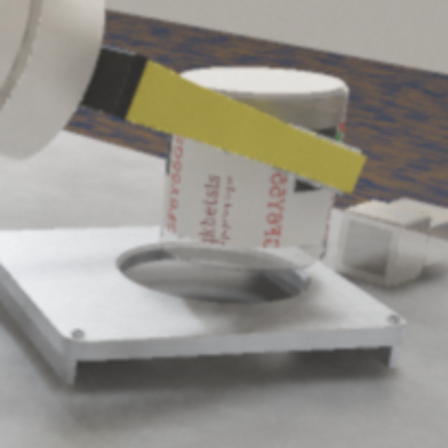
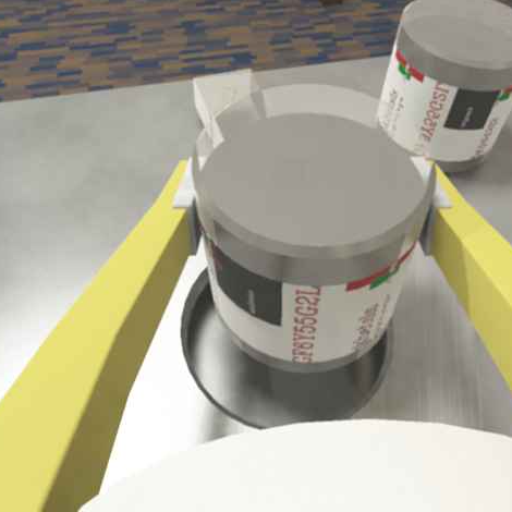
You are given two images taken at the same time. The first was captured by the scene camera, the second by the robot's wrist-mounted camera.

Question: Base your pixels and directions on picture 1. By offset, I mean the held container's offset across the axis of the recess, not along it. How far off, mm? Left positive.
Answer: -10.0 mm
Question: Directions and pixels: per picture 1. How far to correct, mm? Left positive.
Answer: 10.0 mm
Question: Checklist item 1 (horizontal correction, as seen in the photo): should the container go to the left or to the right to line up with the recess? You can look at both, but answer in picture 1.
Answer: Left
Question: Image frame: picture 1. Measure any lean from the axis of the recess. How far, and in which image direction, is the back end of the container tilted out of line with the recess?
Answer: 2° to the left
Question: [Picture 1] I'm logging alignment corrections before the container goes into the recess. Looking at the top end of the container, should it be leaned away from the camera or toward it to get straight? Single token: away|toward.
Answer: toward
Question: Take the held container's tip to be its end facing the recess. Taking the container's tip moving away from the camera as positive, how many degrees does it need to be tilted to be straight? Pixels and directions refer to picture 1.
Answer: 2°
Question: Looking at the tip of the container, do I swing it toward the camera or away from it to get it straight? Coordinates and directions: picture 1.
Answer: Away
